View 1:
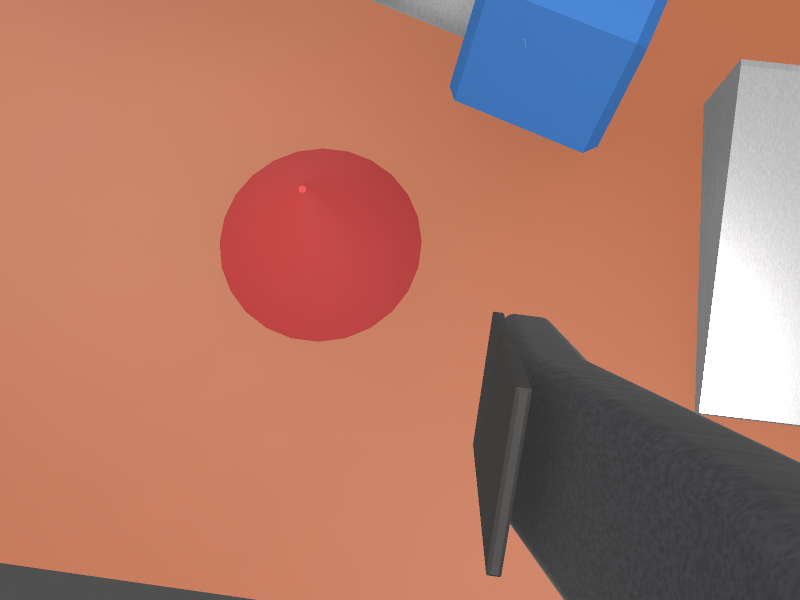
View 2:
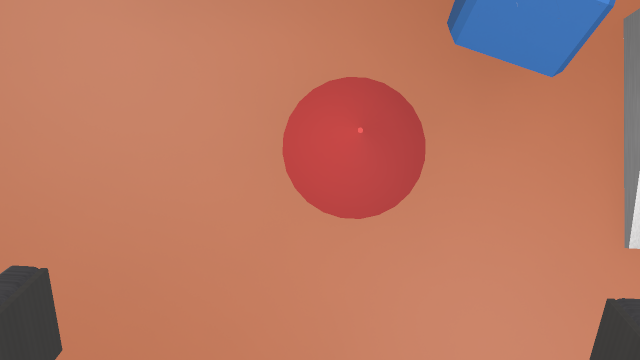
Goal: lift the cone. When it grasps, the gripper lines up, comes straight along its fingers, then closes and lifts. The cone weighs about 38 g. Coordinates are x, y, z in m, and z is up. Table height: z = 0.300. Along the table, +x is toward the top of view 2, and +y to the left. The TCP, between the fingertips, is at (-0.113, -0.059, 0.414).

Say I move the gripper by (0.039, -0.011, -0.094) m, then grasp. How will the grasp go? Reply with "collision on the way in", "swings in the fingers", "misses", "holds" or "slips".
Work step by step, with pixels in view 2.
Open fingertips: (220, 161) and (490, 174)
Their height above the table: 0.020 m
Way in: clear.
The fingers overlap it by 0.011 m from their tips.
They meet a corner or a slope.
That's too steep for friction to hold.
Answer: slips
